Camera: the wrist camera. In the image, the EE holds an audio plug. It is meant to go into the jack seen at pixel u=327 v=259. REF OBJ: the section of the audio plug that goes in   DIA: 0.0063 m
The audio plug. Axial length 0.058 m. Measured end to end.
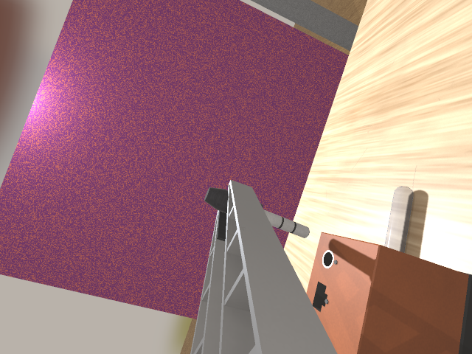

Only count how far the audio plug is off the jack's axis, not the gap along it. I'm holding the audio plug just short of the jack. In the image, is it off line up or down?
up
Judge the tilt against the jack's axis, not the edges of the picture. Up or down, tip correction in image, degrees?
Up 3°
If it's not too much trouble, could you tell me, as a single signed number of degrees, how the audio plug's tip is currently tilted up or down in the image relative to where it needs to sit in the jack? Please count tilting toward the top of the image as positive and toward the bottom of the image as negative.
-3°
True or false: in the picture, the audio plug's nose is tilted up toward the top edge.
False
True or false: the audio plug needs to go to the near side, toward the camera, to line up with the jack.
True
